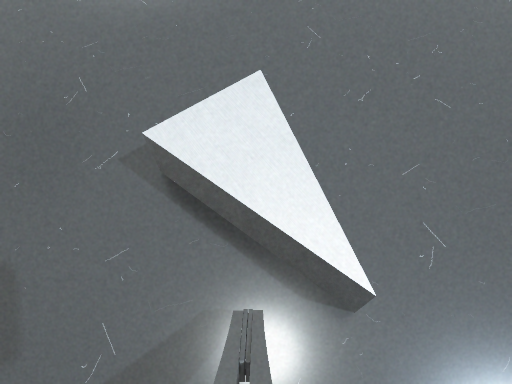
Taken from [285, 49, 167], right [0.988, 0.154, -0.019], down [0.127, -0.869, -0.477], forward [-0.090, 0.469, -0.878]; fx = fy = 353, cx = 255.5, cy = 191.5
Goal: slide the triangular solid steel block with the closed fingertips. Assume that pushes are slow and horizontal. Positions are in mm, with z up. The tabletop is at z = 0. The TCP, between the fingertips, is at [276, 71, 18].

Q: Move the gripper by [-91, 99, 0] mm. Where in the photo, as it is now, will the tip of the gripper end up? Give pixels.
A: [116, 106]

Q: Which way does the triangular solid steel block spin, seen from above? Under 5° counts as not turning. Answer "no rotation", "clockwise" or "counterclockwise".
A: no rotation
